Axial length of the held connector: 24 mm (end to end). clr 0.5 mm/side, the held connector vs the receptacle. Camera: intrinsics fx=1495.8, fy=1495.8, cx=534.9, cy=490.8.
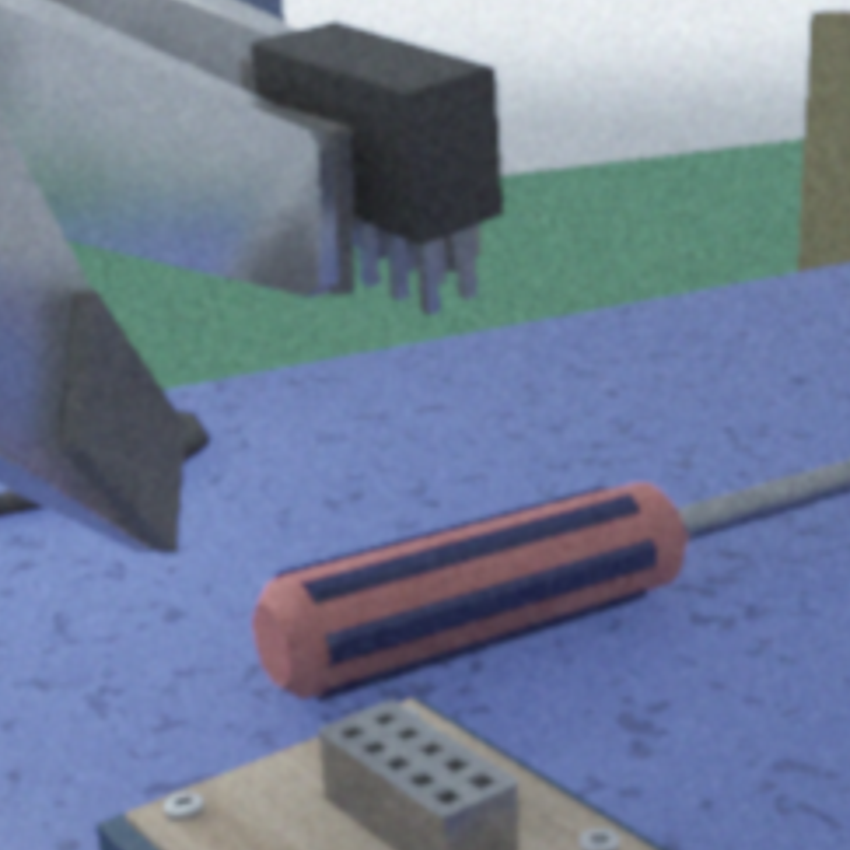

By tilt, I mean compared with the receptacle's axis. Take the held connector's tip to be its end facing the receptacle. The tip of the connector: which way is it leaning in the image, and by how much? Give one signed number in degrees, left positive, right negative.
-2°
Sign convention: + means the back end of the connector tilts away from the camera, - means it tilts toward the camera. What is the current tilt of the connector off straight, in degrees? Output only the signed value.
-12
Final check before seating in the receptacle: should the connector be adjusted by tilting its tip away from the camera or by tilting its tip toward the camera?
It should be adjusted by tilting its tip 12° toward the camera.
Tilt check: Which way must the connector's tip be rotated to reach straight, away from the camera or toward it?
The tip must be rotated 12° toward the camera.
